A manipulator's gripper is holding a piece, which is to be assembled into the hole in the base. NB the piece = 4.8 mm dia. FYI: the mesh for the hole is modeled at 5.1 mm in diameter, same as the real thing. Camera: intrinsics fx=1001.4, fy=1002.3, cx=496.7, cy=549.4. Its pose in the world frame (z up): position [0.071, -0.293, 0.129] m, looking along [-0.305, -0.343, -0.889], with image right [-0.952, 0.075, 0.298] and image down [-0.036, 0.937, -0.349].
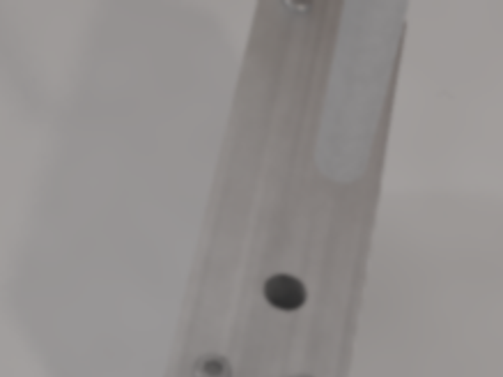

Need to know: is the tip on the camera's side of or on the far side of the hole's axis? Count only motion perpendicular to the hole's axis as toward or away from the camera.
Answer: Camera's side

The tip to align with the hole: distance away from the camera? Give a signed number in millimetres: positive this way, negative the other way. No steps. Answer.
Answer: 1.6

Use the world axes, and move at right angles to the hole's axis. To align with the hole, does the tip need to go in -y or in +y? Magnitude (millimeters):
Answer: 2.1 mm -y

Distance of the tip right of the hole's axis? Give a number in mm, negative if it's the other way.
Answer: 2.7

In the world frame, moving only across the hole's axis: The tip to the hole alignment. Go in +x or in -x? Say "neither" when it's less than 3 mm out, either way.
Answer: neither

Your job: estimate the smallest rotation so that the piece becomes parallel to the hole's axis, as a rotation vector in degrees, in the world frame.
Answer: [0, 0, 0]

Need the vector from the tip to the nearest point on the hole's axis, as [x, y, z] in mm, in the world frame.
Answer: [2.4, -2.1, 0.0]
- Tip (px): [340, 161]
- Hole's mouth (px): [285, 292]
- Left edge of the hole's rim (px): [263, 286]
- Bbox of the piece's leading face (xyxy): [314, 141, 365, 182]
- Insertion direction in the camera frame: [-0.30, 0.35, 0.89]
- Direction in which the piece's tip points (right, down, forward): [-0.30, 0.35, 0.89]

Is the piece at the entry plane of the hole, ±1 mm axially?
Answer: No
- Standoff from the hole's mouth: 24.7 mm
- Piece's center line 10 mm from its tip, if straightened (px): [358, 80]
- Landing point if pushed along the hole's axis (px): [306, 309]
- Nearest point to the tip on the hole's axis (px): [314, 140]
